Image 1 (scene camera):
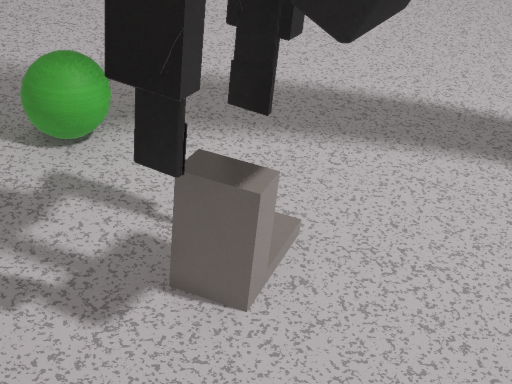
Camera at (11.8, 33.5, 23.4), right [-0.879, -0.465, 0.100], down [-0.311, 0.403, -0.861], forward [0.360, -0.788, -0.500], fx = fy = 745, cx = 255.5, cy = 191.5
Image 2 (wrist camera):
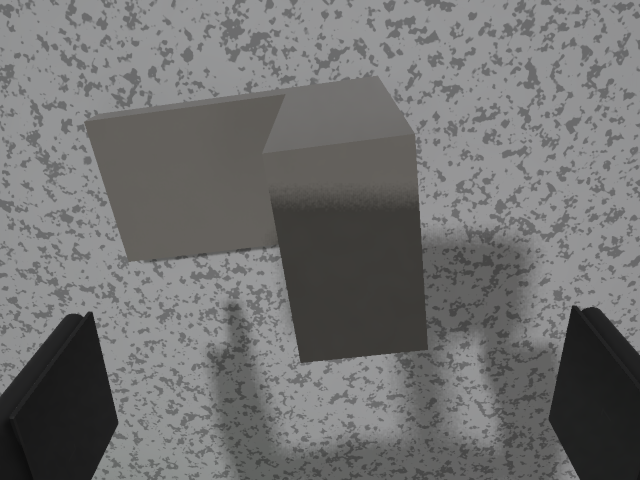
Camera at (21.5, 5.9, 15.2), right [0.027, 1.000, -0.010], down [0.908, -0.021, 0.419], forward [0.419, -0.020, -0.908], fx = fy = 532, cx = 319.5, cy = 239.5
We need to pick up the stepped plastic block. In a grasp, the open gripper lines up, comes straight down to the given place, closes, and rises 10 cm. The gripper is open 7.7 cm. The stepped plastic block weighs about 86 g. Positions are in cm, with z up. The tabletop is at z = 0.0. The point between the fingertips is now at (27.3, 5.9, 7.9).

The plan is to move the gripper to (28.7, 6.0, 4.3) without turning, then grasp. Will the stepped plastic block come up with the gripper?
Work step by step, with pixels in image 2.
Open fingertips: (177, 321) and (493, 317)
Their height above the table: 4.3 cm
Way in: clear.
The fingers overlap it by 2.5 cm from their tips.
Width at the pads: 2.4 cm
Once gripped, the pads press on it head-on.
Weight: about 86 g
Center of mass: (305, 190), 2.2 cm horizontally from the middle of where it's gripped
The pads can hold that.
Answer: Yes.

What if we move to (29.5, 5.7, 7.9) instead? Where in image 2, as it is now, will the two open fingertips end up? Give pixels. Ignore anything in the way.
(122, 466) and (531, 464)

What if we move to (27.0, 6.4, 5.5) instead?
(171, 286) and (541, 281)

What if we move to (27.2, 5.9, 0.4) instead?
(200, 206) and (458, 202)
